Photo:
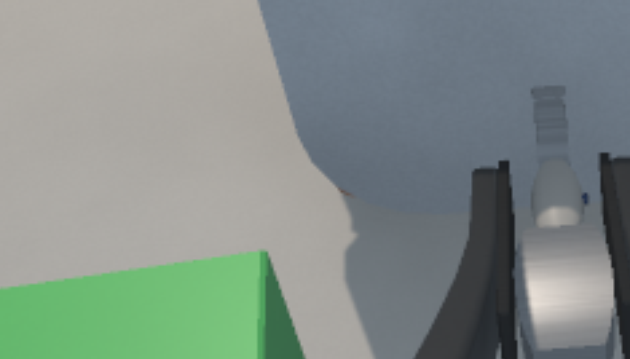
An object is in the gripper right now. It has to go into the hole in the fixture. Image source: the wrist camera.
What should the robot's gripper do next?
It's lined up and straight, so guide it straight in.
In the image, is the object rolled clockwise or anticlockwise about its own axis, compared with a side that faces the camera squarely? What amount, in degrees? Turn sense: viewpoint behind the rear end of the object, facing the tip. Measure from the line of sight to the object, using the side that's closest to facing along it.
0.0 degrees
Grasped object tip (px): (549, 102)
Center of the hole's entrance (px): (548, 92)
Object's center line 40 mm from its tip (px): (567, 322)
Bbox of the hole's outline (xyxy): [531, 85, 565, 98]
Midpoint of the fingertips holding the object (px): (556, 187)
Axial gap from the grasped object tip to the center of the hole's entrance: 2.4 mm
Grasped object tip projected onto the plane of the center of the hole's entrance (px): (548, 92)
